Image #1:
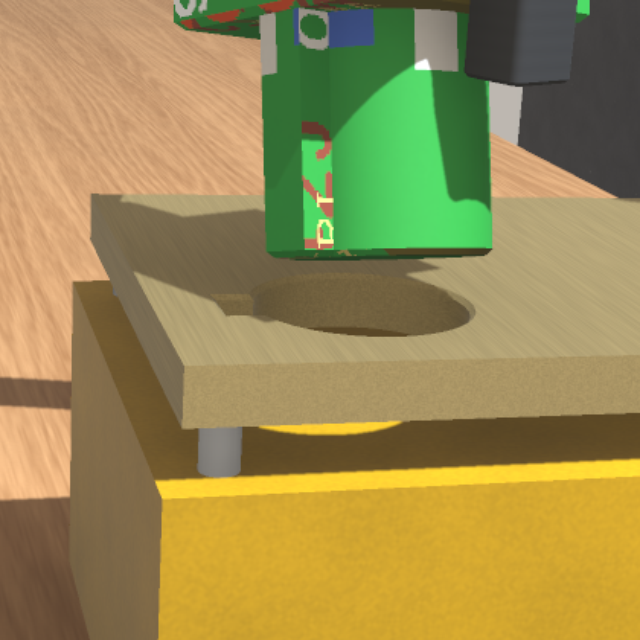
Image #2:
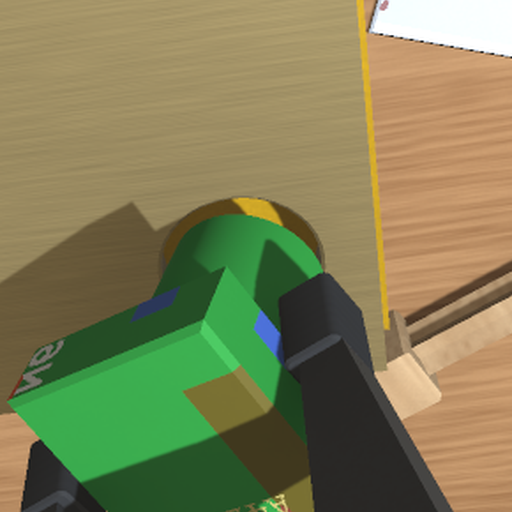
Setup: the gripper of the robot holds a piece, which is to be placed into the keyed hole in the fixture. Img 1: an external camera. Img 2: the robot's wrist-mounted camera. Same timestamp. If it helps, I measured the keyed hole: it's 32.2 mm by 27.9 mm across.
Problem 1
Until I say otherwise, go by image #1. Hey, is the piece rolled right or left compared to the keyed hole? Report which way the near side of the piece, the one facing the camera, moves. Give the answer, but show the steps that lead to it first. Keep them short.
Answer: Across its leading end, its midline runs from [321, 260] to [460, 254]
Matched to the keyed hole, that would run from [361, 260] to [417, 254]
So it's rolled about 29° right
Final answer: right
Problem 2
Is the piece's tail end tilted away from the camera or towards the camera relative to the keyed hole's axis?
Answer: away
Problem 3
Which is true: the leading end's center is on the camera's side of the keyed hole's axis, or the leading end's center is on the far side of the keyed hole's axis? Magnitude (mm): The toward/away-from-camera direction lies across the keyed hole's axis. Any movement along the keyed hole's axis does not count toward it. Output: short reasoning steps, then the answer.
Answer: Image #1: leading end at [388, 257], keyed hole at [362, 302]
Image #2: leading end at [249, 276], keyed hole at [241, 267]
Let g be the gap along the axis, d the offset away from image #1's camera, and s the offset to the right in image #1
s ≈ 2.9 mm
In image #1 it looks 6.0 mm out along the axis: 0.96 g + 0.27 d = 6.0
In image #2 it looks 1.3 mm across the axis (right is positive): -0.98 d + 0.22 s = 1.3
Solving: g = 6.4 mm, d = -0.7 mm
Final answer: 0.7 mm to the camera's side
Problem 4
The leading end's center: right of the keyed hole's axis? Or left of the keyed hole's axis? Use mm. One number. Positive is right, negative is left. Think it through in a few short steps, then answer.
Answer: Leading end at [388, 257], keyed hole at [362, 302]
Gap along the axis ≈ 6.4 mm
Pushed straight in, it lands at [384, 305]
Its miss has a component of 22.7 px right
Scale that way ≈ 7.81 px/mm
Offset = 22.7 / 7.81 = 2.9 mm
Final answer: 2.9
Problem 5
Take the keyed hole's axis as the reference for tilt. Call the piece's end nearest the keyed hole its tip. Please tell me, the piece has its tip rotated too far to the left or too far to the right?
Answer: Too far to the right.
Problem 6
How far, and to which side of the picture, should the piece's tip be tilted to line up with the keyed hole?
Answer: 5° to the left
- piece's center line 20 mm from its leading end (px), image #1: [384, 98]
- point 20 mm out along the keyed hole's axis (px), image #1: [372, 148]
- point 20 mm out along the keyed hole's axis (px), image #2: [246, 340]
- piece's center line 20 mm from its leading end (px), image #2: [218, 354]
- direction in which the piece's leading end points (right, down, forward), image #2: [0.28, -0.53, 0.80]
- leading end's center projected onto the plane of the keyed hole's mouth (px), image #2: [247, 254]
